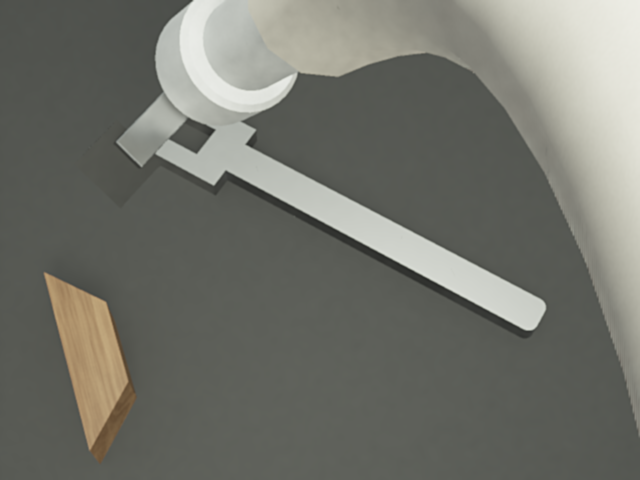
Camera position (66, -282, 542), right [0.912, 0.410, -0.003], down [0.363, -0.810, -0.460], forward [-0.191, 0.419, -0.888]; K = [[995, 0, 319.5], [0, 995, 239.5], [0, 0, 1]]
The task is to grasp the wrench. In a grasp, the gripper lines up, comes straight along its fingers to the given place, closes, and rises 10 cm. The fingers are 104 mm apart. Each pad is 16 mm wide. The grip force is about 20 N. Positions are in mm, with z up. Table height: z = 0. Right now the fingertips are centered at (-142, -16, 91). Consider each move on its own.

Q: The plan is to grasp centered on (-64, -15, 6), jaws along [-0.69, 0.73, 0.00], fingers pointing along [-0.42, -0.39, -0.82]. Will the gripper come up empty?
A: Yes.

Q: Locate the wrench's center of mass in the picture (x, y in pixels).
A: (328, 211)

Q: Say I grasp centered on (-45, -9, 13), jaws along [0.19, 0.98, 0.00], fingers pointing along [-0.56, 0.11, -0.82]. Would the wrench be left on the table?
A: No.

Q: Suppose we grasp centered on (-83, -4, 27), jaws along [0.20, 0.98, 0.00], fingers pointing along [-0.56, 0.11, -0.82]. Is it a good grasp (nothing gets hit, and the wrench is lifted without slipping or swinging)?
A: No.

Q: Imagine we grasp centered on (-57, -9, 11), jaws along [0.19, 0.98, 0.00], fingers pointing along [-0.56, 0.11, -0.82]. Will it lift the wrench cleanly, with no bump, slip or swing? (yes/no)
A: yes
